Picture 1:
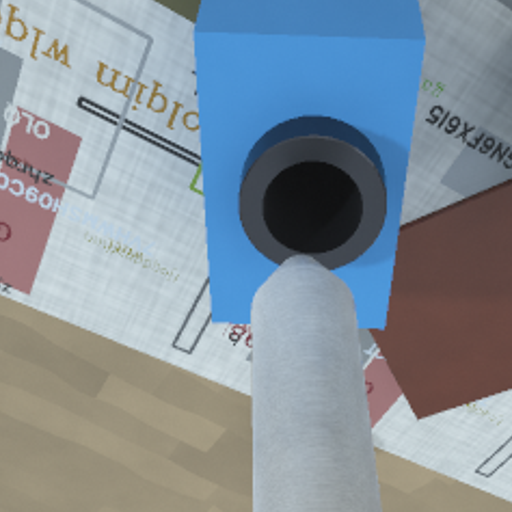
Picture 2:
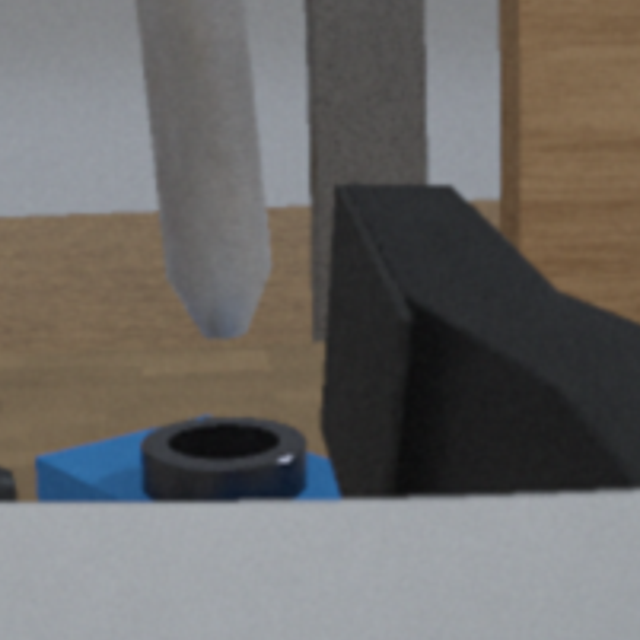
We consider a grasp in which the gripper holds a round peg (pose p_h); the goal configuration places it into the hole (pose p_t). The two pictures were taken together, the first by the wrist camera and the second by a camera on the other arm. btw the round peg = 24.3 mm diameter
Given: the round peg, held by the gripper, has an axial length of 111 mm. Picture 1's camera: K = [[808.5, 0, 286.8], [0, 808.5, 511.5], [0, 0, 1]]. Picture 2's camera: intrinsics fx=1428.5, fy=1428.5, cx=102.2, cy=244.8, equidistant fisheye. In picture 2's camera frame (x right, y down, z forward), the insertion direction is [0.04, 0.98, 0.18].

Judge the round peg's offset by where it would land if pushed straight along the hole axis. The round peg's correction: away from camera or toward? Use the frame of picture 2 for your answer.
Toward the camera.
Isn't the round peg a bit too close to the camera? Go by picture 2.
No
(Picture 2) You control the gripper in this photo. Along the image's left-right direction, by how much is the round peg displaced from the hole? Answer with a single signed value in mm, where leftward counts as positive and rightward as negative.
-1 mm
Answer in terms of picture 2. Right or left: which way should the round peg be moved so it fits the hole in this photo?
left
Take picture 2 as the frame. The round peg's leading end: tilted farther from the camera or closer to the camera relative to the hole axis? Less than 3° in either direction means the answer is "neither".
neither
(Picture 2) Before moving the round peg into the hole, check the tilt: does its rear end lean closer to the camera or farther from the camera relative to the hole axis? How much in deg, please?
closer, 1°
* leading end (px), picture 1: (300, 272)
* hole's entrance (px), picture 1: (312, 209)
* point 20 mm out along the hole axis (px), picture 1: (311, 253)
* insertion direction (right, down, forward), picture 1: [0.03, -0.78, 0.63]
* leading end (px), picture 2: (225, 333)
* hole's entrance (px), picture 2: (223, 441)
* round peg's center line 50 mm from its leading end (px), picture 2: (202, 118)
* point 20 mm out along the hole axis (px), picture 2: (221, 358)
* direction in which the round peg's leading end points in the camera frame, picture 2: [0.12, 0.97, 0.19]
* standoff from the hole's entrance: 25 mm
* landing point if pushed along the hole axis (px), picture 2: (227, 436)
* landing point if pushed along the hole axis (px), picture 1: (302, 216)
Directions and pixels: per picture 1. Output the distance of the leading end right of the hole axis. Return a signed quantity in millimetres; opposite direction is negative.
-3
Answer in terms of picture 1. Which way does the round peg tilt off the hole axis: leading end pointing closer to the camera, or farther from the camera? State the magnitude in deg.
closer, 2°
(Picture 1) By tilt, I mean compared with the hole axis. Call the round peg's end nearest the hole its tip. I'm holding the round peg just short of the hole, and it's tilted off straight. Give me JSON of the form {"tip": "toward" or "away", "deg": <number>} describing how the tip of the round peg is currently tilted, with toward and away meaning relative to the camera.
{"tip": "toward", "deg": 2}
